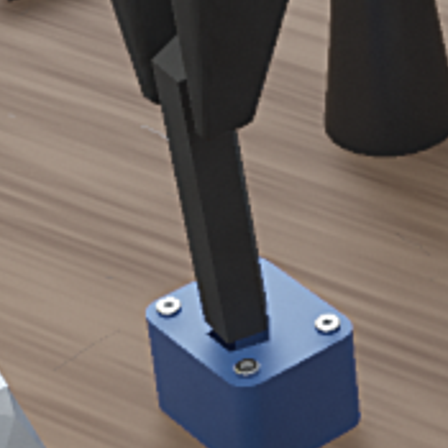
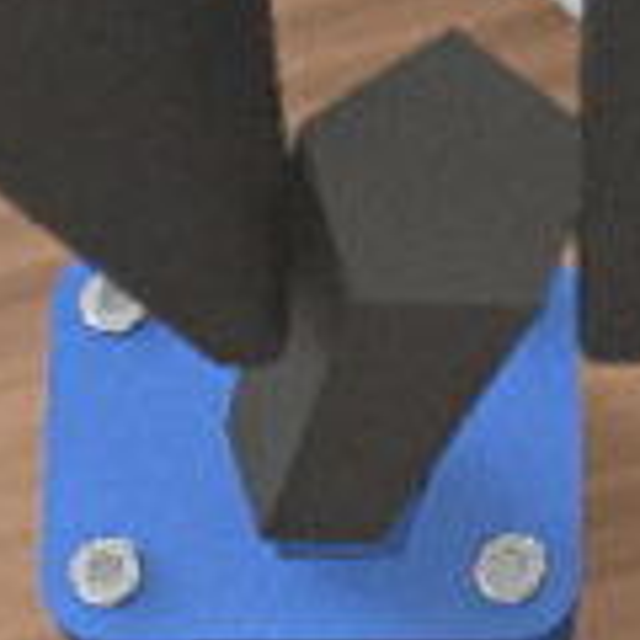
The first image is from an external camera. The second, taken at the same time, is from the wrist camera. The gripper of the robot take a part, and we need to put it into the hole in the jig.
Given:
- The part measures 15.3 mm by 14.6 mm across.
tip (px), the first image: x=238, y=317
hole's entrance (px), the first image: x=241, y=330
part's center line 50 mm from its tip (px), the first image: x=210, y=164
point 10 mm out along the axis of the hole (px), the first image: x=237, y=295
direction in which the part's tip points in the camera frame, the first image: [0.03, 0.76, 0.65]
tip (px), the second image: x=322, y=460
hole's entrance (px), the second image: x=342, y=478
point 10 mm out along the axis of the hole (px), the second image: x=334, y=438
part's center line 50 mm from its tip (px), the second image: x=386, y=318
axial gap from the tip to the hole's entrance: 2.7 mm
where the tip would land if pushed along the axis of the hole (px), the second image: x=324, y=471
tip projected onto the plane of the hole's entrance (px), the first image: x=240, y=327
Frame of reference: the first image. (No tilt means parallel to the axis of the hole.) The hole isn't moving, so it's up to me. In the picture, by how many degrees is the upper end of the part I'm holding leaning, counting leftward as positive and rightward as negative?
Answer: 2°
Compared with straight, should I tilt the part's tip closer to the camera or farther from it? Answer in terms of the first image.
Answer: Closer to the camera.
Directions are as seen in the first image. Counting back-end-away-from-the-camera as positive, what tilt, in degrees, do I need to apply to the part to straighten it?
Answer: 11 degrees
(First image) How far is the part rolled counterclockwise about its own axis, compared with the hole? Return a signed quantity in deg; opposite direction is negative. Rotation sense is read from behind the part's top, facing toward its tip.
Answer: 0
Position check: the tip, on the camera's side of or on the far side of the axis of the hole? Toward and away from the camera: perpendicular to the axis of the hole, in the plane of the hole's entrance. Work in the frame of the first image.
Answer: far side
